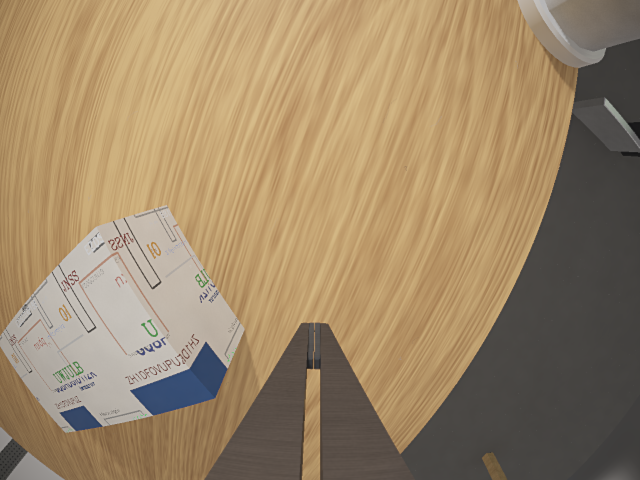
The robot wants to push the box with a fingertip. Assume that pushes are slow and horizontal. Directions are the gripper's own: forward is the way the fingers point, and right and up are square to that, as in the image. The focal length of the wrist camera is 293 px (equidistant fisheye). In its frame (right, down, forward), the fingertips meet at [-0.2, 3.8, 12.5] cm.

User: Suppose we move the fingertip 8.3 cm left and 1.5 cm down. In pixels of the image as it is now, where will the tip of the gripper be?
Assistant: [153, 339]

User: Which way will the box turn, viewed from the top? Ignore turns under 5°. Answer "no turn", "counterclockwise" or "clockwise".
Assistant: no turn

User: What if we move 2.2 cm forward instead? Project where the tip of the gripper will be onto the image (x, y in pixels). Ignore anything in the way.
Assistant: [315, 304]

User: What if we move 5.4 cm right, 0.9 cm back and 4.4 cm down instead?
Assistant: [418, 405]

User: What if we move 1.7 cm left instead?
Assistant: [275, 325]

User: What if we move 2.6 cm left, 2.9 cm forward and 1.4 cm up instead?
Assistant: [266, 273]

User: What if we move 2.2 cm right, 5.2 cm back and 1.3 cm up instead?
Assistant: [393, 382]

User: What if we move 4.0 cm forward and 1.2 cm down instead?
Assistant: [315, 309]
